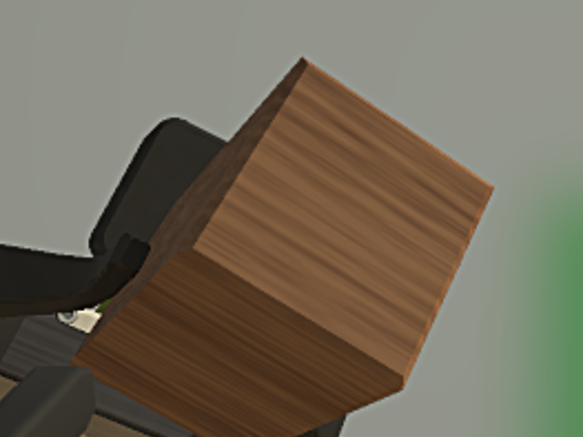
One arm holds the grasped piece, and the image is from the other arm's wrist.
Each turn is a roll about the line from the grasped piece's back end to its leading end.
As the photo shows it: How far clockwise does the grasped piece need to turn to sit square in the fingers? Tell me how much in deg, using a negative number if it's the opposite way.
-7
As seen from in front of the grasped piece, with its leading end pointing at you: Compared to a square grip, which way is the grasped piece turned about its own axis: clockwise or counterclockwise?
clockwise
